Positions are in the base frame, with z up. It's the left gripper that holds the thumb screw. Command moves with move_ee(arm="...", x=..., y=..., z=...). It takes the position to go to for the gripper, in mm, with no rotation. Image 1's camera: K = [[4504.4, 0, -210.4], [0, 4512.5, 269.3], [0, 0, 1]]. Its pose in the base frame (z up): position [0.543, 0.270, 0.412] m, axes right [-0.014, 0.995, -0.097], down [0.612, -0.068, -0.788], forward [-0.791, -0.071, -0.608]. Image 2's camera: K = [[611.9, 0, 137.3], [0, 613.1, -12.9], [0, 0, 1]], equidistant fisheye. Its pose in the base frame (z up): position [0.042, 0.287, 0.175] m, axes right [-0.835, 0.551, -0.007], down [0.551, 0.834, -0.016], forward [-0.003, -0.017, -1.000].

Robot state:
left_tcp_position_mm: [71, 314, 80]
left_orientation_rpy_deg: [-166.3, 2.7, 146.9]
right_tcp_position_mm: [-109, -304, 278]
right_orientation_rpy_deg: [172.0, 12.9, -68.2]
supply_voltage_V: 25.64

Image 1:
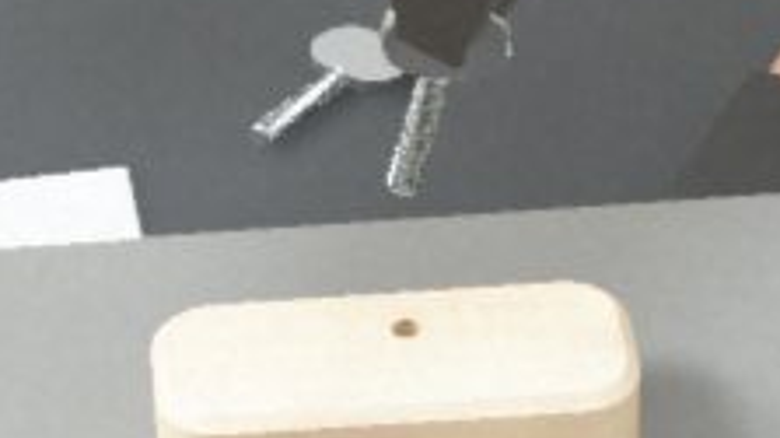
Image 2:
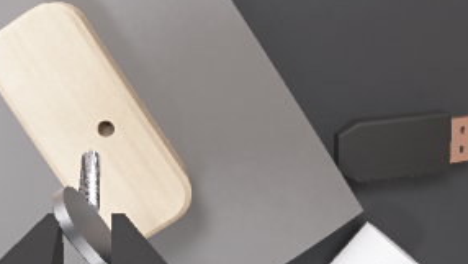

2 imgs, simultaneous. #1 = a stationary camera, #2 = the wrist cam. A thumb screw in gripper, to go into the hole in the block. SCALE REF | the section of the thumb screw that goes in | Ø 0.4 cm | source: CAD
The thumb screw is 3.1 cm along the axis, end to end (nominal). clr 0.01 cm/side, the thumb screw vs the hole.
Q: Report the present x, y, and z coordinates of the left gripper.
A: [71, 314, 80]
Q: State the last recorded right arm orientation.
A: [172.0, 12.9, -68.2]
